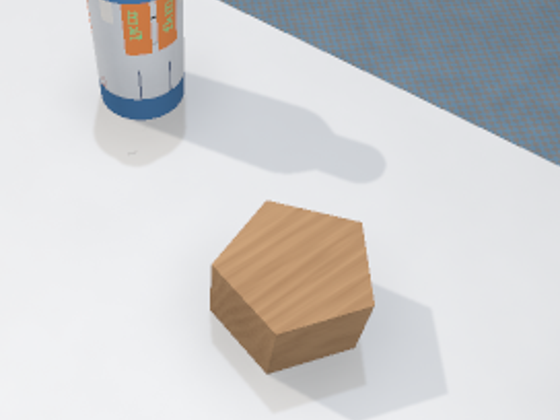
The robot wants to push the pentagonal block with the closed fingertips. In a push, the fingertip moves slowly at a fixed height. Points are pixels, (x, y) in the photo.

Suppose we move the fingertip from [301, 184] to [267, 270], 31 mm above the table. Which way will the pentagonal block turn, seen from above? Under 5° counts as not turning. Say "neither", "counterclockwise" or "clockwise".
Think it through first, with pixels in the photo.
In the photo, it goes mostly down.
The center of mass is at [291, 287]. Projected to the push's height, it's at [295, 272].
The push's line passes left of the center of mass.
Pushing down, left of the center of mass, turns it counterclockwise.
Answer: counterclockwise
